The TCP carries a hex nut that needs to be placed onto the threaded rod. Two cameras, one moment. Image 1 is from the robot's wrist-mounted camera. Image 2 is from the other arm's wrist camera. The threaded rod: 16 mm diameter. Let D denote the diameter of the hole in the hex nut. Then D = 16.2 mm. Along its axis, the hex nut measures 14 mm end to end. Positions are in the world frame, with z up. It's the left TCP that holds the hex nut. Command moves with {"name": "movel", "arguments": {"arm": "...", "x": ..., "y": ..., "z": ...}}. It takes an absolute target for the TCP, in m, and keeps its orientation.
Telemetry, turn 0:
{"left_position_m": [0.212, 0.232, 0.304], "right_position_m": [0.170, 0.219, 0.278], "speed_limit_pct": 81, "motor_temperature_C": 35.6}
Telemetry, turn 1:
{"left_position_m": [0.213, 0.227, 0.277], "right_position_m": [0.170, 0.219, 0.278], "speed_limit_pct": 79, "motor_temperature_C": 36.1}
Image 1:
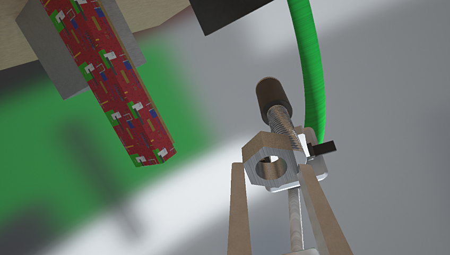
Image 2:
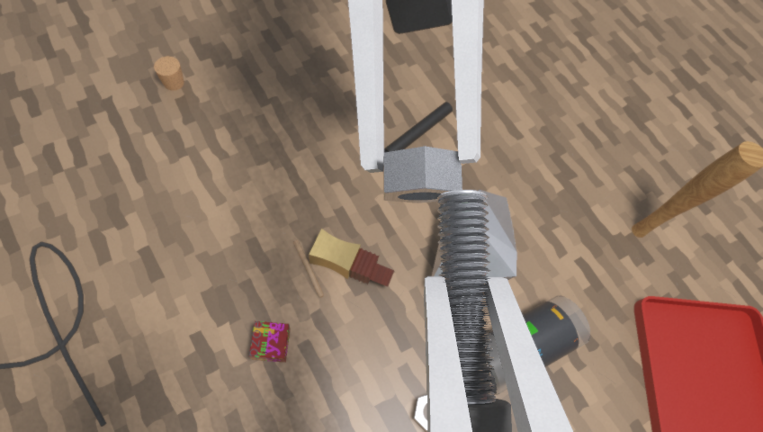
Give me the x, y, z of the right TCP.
[0.170, 0.219, 0.278]

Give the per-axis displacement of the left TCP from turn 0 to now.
[0.001, -0.005, -0.027]

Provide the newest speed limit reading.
79%
